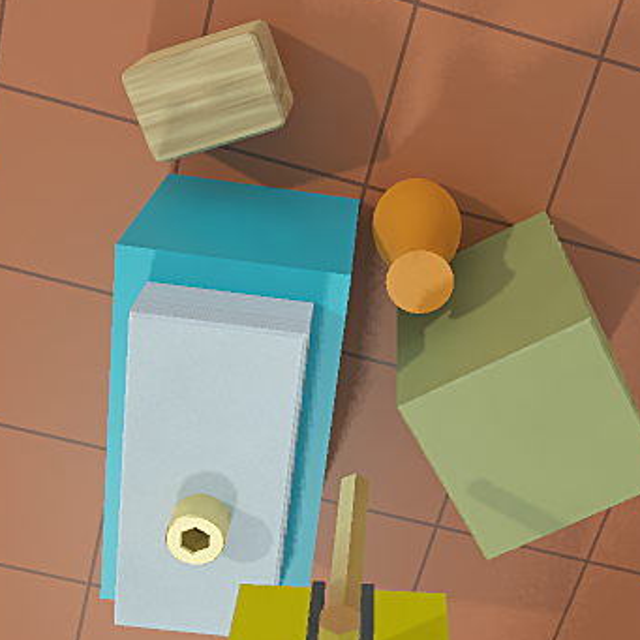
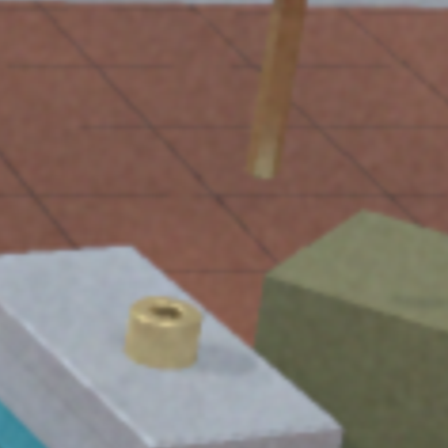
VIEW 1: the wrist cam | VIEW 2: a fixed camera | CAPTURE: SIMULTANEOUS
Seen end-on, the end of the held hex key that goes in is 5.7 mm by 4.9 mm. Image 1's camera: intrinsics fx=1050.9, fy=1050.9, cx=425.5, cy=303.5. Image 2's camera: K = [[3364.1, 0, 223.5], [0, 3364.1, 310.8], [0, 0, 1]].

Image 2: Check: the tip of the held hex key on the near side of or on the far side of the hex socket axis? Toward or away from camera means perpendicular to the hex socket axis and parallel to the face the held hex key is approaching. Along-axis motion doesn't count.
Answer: far side
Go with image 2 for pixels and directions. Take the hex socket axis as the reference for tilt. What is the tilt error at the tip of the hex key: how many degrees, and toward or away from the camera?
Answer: 2° away from the camera
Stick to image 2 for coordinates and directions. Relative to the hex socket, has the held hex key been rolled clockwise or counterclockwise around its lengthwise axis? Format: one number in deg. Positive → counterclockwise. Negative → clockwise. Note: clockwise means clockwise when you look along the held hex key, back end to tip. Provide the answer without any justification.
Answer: 4
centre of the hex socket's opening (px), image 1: [194, 541]
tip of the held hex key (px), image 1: [355, 485]
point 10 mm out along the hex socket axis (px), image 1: [185, 572]
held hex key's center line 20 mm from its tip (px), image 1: [348, 555]
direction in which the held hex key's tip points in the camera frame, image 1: [-0.01, -0.42, 0.91]
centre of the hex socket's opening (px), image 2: [166, 310]
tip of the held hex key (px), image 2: [261, 173]
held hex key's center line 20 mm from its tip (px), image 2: [279, 63]
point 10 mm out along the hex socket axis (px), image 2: [174, 252]
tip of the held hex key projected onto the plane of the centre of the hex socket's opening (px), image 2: [252, 239]
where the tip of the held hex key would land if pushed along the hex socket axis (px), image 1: [357, 450]
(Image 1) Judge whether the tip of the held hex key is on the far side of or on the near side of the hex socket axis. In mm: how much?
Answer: 26.5 mm to the near side
